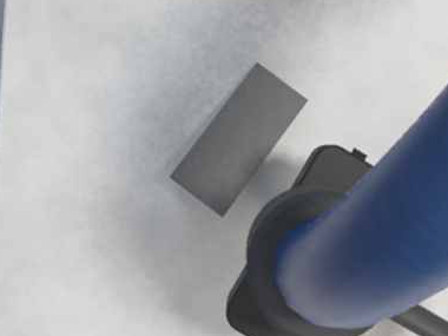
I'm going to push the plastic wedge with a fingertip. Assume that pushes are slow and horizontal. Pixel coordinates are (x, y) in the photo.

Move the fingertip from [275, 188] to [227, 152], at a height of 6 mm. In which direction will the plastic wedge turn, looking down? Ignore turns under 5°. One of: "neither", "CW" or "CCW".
neither
